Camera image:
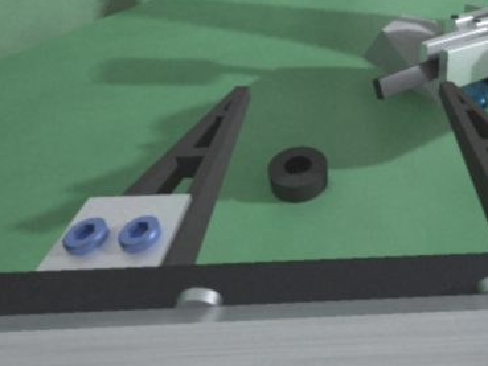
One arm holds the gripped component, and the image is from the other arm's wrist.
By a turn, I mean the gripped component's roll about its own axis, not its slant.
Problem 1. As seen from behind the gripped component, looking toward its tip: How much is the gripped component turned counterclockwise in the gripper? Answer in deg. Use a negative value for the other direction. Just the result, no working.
-22
